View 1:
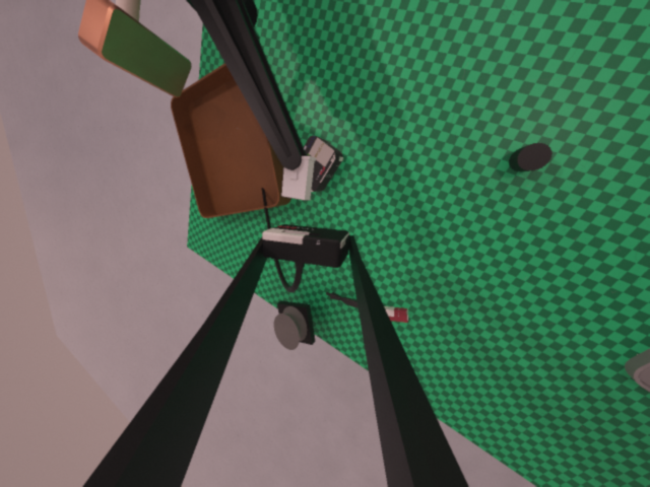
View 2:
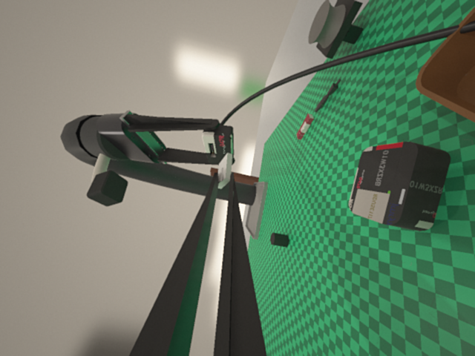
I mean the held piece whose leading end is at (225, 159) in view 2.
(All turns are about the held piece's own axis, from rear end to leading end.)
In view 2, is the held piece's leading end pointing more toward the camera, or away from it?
away
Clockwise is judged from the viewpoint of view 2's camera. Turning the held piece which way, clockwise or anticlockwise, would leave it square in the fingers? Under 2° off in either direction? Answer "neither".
anticlockwise
